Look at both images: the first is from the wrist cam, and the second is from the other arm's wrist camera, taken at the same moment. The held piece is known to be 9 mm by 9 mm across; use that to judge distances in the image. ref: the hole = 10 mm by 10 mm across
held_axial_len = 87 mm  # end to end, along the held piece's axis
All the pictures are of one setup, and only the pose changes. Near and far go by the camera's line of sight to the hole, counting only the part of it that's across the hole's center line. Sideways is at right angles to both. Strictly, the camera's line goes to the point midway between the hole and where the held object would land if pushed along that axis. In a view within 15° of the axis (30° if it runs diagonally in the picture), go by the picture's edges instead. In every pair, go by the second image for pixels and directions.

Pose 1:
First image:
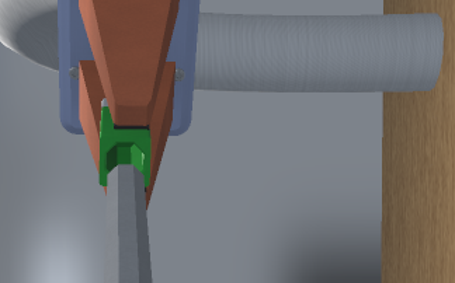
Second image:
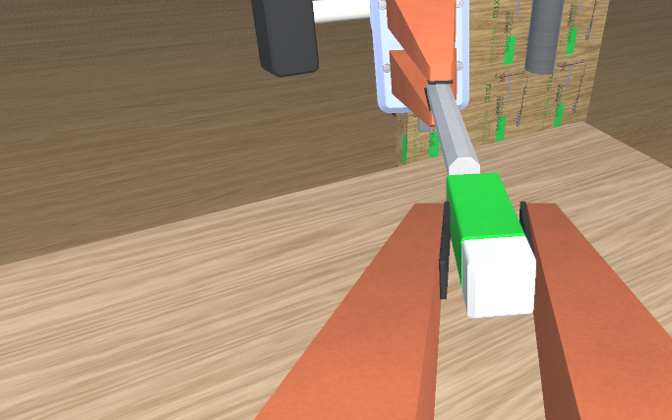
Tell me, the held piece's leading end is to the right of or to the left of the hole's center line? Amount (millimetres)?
0 mm
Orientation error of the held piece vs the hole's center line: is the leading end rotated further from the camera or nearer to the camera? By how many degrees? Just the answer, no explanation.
0°
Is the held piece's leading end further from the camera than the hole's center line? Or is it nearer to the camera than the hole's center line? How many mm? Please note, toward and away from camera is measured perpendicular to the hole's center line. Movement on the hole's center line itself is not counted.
0 mm

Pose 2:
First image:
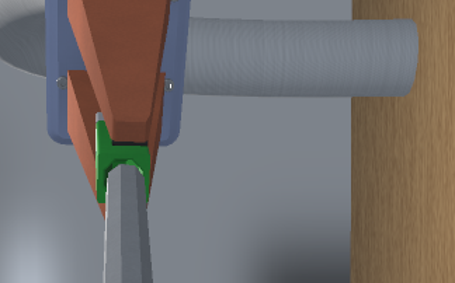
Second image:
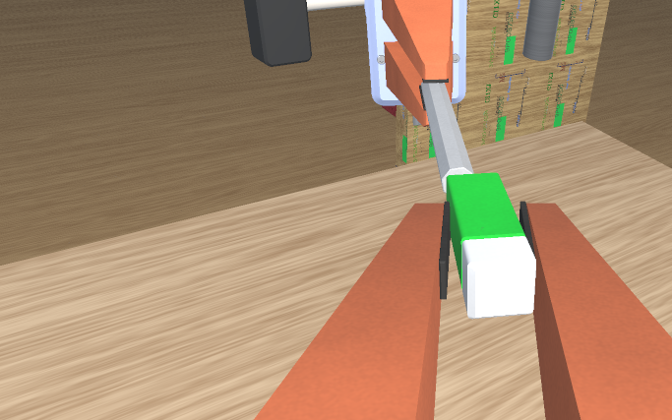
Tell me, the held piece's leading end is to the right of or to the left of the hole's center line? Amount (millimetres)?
Left, 2 mm
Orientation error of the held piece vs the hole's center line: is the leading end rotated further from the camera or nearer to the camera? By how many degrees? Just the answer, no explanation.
Further, 2°

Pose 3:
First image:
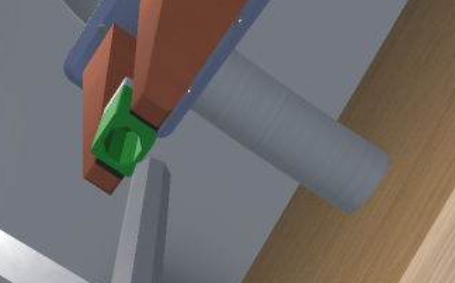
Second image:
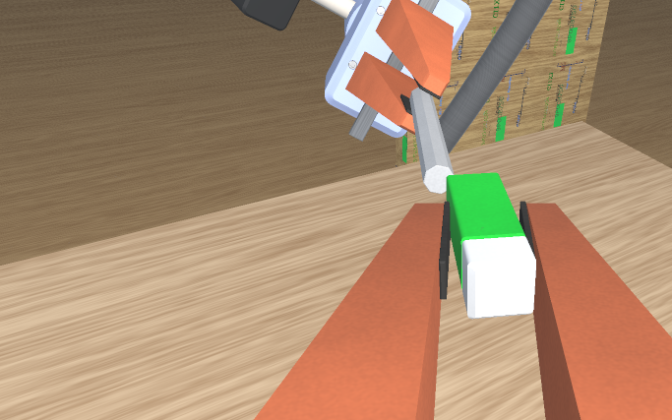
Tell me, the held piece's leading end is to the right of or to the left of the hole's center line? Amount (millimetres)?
Left, 8 mm
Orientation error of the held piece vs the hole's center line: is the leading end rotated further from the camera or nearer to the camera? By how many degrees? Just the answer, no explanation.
0°
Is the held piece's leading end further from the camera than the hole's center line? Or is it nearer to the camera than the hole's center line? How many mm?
Further, 5 mm

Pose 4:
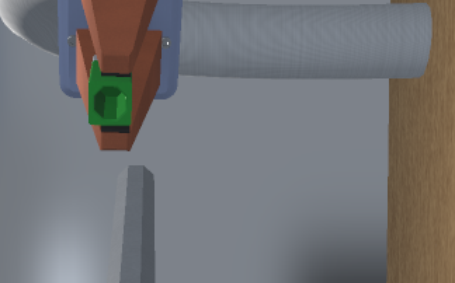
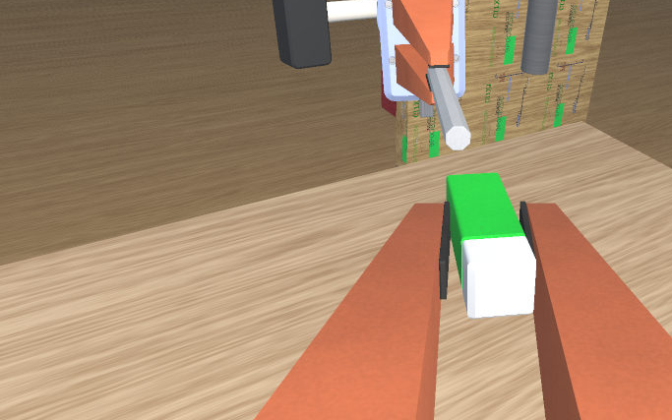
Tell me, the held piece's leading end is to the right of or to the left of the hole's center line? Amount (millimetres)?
Right, 1 mm
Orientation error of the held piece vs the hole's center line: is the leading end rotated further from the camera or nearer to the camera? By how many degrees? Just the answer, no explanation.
Further, 1°
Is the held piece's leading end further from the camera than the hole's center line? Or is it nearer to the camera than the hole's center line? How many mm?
Further, 9 mm

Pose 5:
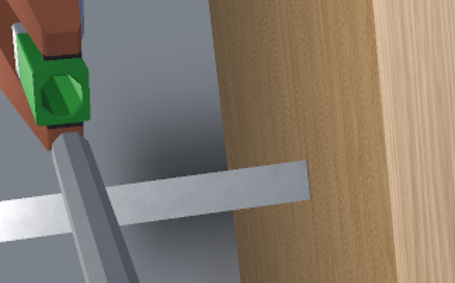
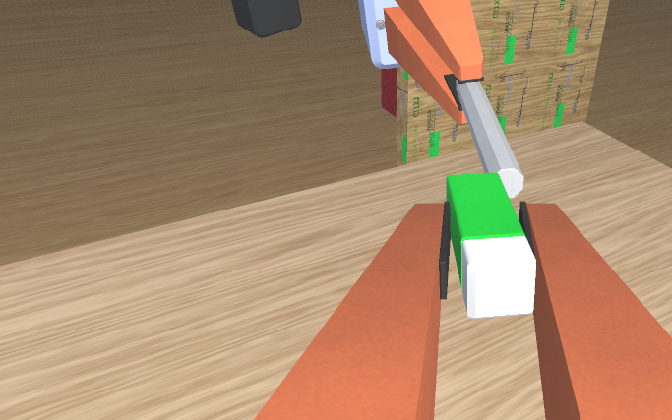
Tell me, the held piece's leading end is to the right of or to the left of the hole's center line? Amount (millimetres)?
Right, 10 mm
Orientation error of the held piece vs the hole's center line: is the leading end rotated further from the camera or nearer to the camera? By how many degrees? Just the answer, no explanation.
Further, 2°
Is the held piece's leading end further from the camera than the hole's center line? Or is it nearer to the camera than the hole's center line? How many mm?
Further, 4 mm

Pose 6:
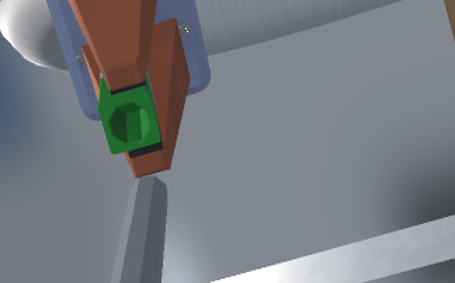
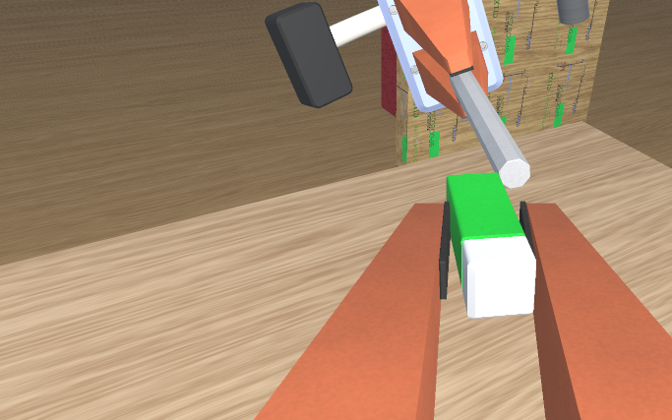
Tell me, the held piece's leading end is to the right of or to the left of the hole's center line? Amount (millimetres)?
Right, 13 mm
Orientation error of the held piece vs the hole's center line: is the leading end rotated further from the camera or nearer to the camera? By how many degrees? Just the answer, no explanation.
Further, 4°
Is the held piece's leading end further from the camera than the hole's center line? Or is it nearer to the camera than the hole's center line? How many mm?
Further, 6 mm
